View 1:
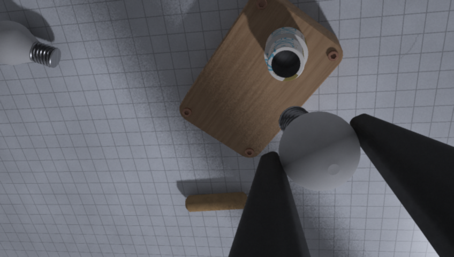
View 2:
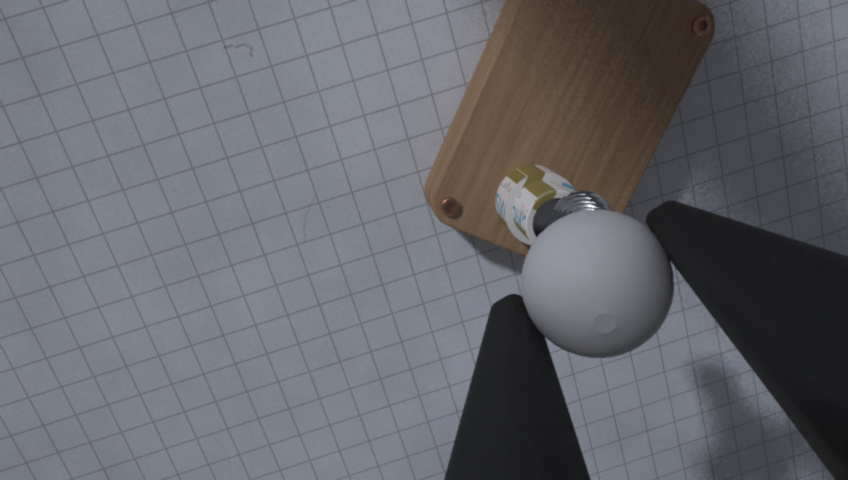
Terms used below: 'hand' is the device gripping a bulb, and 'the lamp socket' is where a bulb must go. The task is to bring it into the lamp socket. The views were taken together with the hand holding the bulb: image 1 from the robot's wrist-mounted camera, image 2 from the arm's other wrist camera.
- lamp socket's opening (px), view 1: (285, 64)
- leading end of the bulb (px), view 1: (293, 120)
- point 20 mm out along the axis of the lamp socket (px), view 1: (285, 81)
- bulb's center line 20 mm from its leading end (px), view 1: (311, 142)
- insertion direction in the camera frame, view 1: [0.14, -0.49, 0.86]
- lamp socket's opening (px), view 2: (557, 222)
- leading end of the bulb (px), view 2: (581, 216)
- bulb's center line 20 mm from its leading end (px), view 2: (591, 264)
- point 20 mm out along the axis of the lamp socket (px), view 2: (585, 246)
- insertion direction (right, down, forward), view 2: [-0.13, -0.28, 0.95]
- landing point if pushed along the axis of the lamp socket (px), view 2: (536, 184)
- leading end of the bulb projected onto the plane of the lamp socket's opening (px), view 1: (292, 87)
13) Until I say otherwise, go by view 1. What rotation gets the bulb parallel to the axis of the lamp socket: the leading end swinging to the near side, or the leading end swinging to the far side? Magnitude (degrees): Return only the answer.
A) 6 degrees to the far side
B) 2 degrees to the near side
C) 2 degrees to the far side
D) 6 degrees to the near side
D
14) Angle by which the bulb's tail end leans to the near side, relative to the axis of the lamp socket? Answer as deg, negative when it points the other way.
6
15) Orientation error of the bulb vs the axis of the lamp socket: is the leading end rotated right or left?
left
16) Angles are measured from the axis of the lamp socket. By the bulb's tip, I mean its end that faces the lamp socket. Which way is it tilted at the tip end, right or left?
left
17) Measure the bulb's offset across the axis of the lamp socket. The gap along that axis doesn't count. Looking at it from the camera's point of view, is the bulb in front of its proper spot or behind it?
behind
